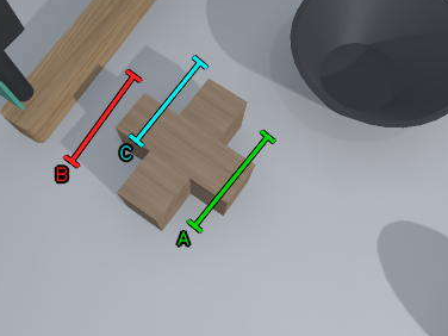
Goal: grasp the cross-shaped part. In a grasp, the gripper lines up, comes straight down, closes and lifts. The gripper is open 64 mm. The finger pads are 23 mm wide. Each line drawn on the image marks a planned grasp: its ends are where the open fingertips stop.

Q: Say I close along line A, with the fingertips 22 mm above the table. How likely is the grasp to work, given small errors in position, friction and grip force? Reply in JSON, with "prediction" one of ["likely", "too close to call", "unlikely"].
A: {"prediction": "likely"}
